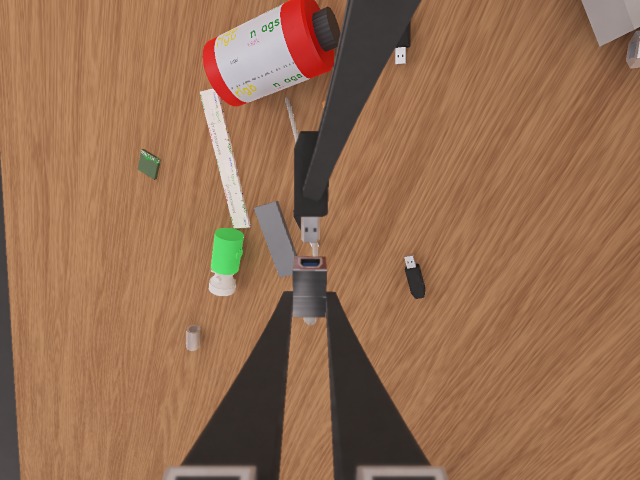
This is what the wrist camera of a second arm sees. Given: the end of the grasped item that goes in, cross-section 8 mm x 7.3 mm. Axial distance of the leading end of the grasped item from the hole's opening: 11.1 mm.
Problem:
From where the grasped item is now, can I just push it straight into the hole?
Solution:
Yes. It's lined up and straight, so slide it straight in.
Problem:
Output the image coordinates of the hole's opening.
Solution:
(310, 262)
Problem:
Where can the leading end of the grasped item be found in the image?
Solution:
(310, 239)
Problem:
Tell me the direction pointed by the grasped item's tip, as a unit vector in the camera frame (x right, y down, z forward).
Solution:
[-0.03, 0.92, 0.38]
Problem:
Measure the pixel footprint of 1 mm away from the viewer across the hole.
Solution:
1.0
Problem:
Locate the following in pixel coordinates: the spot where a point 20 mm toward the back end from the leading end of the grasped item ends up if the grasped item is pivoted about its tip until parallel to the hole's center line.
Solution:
(311, 193)
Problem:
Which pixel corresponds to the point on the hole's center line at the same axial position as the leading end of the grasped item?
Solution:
(310, 239)
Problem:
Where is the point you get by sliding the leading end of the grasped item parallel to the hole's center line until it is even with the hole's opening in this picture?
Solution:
(310, 262)
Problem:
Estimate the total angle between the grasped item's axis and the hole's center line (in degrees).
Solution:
0
